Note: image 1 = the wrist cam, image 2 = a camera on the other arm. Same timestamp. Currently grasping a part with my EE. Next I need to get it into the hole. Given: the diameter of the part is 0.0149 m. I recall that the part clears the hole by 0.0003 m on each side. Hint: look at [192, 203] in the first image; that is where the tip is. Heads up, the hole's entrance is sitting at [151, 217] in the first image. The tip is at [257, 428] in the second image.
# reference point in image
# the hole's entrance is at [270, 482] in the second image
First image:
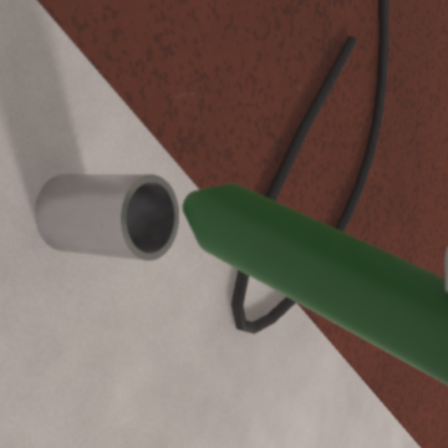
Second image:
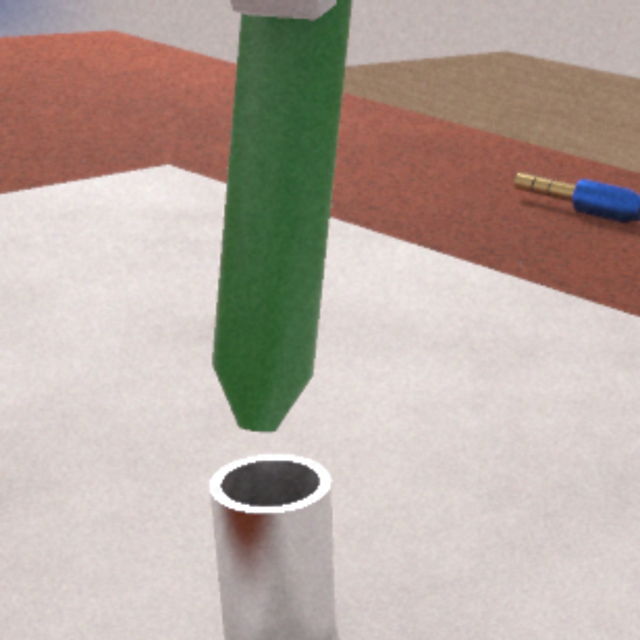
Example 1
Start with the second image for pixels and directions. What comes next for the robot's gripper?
Swing the part's tail end 9° left and 16° towards the camera, pivoting on its tip. Shift the part 1 mm right and 3 mm away from the camera. Then guide it straight in.
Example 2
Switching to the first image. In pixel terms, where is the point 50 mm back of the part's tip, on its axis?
[400, 307]
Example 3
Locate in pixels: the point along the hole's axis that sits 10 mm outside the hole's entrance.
[186, 219]
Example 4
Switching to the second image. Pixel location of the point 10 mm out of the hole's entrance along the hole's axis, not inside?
[267, 425]
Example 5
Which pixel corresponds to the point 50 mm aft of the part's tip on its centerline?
[290, 78]
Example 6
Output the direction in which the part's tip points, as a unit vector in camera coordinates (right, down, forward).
[-0.14, 0.97, 0.21]
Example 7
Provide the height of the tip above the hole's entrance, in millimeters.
11 mm
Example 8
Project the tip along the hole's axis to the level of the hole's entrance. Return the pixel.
[261, 492]
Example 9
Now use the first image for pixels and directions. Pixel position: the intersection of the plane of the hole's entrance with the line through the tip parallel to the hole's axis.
[152, 201]
